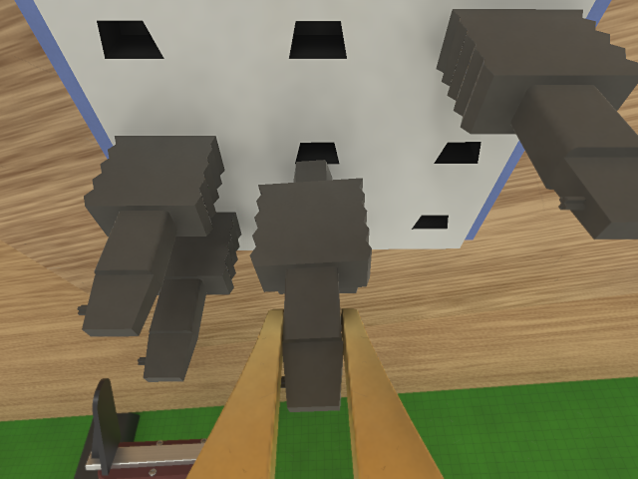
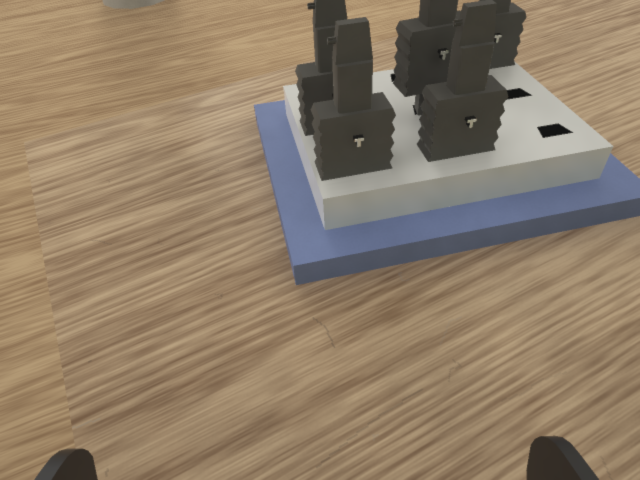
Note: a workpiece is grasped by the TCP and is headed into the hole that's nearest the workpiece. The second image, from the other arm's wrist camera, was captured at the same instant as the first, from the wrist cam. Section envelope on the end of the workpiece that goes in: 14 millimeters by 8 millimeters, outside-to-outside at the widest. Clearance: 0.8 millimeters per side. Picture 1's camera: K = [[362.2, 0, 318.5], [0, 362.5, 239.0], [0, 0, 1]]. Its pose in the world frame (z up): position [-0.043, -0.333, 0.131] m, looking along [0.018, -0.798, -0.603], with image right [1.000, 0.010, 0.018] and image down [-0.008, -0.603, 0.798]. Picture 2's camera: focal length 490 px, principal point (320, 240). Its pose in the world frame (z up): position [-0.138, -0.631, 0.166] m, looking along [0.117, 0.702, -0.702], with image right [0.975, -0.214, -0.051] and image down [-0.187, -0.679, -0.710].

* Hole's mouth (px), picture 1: (317, 153)
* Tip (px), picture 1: (311, 169)
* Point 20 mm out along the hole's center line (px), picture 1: (318, 195)
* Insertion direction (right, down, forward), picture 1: [-0.02, -0.80, 0.60]
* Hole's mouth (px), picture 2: (426, 107)
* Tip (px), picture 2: (426, 109)
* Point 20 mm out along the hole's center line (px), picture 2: (430, 71)
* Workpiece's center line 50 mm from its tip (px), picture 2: (438, 8)
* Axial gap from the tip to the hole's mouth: 2.2 mm
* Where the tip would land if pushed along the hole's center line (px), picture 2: (426, 113)
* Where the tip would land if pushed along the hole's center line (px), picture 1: (311, 164)
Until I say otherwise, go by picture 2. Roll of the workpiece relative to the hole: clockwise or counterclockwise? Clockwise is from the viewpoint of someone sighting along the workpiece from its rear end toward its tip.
Counterclockwise
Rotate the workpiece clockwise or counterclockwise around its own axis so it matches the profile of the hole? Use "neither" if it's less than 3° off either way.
Clockwise
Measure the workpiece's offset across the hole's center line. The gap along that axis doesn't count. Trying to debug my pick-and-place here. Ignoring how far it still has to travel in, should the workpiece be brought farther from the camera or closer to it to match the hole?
Farther
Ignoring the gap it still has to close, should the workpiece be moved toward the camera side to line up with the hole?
No
